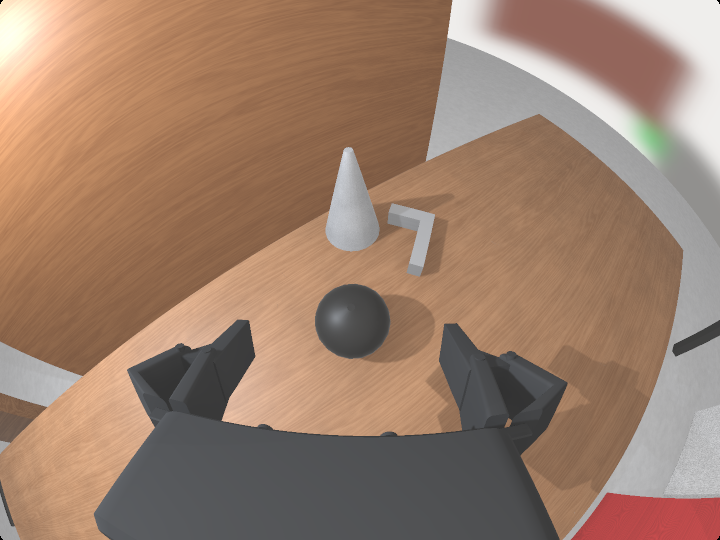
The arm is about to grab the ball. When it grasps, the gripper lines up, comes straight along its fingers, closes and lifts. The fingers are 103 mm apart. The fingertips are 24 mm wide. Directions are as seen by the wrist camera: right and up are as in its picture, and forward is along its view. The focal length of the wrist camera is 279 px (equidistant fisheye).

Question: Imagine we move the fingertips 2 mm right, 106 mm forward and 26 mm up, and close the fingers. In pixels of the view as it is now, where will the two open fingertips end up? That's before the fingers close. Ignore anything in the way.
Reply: [296, 283] and [410, 284]

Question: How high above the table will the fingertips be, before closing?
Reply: 56 mm

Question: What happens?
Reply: It slips out of the fingers as they lift.

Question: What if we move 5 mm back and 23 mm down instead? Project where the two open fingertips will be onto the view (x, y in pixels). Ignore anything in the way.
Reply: [252, 380] and [441, 385]

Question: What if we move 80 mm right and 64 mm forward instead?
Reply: [387, 320] and [509, 317]

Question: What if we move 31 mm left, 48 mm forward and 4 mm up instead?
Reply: [238, 316] and [378, 321]

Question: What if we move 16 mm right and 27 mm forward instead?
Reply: [291, 330] and [453, 331]
